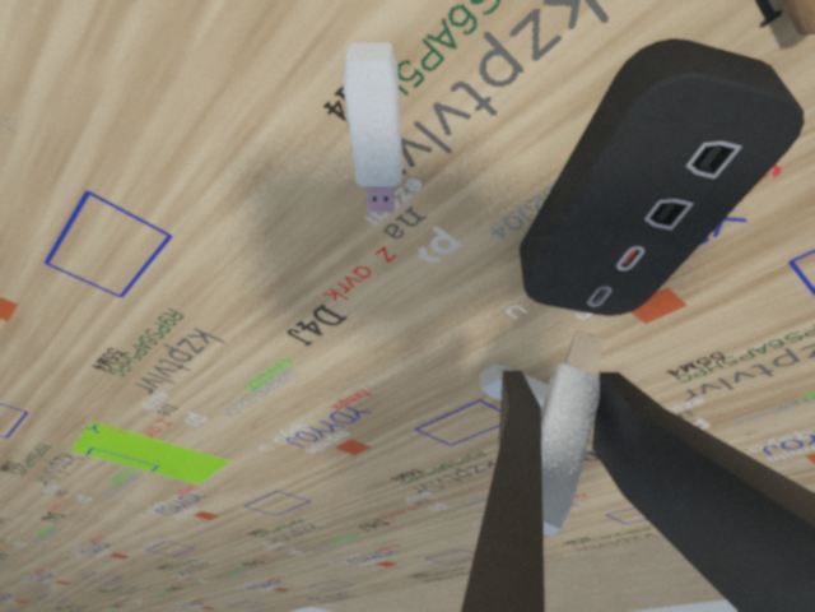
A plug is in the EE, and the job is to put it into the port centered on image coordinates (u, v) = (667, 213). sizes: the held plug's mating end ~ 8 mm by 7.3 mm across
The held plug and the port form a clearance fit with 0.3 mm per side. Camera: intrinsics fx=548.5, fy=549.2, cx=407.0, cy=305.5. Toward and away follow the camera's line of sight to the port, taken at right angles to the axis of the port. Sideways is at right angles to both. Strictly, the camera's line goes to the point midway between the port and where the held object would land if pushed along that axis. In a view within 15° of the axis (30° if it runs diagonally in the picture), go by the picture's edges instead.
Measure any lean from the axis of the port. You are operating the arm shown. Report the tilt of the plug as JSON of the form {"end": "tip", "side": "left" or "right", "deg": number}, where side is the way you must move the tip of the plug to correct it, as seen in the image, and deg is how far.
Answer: {"end": "tip", "side": "left", "deg": 22}

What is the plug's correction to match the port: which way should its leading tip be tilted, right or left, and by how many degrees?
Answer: Left, 22 degrees

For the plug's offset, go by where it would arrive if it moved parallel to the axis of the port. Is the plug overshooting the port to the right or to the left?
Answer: left

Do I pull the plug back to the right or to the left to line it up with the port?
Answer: right

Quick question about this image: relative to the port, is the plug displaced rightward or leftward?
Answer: It's displaced leftward.

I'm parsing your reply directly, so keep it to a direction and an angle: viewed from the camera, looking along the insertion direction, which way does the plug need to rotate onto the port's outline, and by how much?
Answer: clockwise 13°

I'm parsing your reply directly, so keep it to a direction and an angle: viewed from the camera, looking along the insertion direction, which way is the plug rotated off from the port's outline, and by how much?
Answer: counterclockwise 13°
